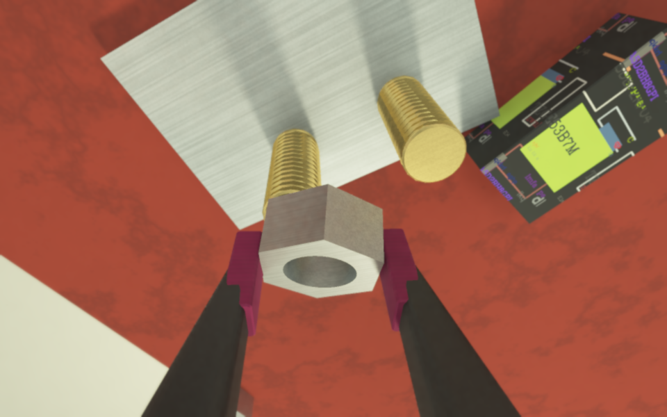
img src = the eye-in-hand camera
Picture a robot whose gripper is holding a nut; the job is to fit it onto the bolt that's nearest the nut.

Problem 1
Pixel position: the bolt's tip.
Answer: x=292, y=216

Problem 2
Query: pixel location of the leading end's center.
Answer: x=323, y=221

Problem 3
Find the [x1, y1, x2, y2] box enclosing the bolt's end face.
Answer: [264, 193, 320, 238]

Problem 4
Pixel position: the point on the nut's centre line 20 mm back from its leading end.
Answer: x=319, y=272

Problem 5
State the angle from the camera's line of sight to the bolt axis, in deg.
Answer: 36.4°

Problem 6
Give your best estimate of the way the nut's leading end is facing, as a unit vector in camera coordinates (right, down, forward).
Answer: [0.05, -0.82, 0.57]

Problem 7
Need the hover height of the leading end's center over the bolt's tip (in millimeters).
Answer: 9.7 mm

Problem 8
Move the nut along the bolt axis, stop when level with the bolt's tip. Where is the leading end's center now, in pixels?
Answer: x=322, y=205

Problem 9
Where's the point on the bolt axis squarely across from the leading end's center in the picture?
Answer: x=292, y=232

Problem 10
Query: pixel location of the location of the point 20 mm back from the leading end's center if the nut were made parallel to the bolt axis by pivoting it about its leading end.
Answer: x=326, y=259

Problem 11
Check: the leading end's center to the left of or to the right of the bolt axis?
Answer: Right

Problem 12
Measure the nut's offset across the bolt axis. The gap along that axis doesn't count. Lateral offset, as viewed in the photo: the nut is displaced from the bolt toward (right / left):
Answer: Right

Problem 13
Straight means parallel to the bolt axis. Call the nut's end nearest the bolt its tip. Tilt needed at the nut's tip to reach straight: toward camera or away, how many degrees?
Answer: Away, 20.5°

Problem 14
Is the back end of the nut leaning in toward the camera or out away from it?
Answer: away

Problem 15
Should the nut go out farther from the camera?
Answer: Yes

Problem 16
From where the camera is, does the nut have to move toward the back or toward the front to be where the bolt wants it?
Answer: back

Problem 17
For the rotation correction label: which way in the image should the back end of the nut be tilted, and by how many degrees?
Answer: Right, 5.5°

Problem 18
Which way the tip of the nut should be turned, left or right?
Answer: It should be turned to the left.

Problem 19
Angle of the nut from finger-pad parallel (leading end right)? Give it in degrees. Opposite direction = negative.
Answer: 5.6

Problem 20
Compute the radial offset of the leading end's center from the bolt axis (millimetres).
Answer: 12.6 mm
